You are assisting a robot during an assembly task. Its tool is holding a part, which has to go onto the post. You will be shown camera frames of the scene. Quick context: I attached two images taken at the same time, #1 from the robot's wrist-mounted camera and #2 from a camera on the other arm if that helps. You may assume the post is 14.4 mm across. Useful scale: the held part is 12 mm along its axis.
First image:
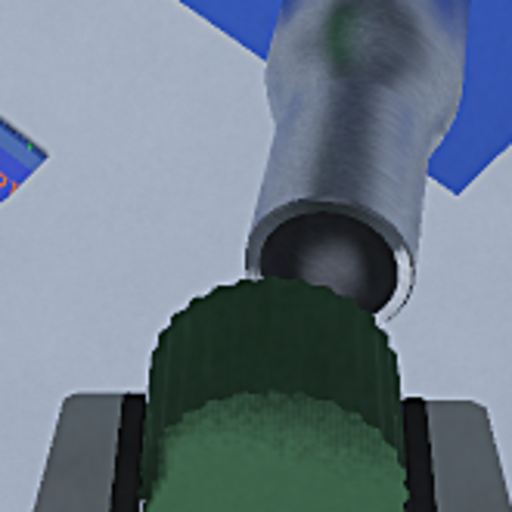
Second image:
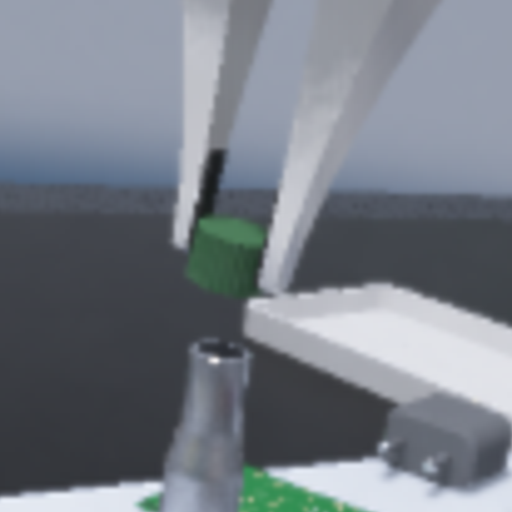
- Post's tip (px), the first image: (328, 269)
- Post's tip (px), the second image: (221, 350)
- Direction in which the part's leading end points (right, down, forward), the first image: [0.05, -0.46, 0.89]
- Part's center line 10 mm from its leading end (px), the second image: (237, 241)

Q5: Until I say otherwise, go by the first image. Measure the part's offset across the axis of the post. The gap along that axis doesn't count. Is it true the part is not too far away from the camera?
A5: Yes

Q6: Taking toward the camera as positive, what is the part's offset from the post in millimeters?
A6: 1 mm
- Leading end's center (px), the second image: (226, 281)
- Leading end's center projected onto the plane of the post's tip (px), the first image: (299, 250)
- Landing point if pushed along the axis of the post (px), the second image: (217, 346)
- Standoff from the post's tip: 16 mm
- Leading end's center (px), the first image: (274, 376)
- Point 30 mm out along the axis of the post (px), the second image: (238, 224)

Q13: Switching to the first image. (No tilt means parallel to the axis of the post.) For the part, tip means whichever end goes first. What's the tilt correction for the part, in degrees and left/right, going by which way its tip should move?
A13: 7.5° right

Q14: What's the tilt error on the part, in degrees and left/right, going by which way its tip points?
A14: 7.5° left

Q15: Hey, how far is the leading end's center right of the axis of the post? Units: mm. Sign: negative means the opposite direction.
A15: -3

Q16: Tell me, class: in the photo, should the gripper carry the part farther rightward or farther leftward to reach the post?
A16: It should carry it farther rightward.
